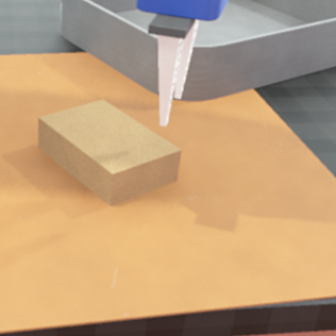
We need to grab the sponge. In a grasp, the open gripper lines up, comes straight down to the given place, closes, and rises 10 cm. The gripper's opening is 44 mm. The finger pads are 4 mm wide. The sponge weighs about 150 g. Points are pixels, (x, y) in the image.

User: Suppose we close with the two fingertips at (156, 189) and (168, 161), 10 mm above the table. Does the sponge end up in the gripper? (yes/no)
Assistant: no
